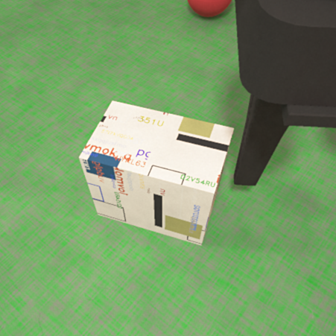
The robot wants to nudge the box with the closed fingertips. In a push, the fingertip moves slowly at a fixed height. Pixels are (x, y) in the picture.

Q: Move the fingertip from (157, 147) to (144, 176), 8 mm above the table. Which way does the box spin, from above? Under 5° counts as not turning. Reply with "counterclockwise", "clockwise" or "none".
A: counterclockwise
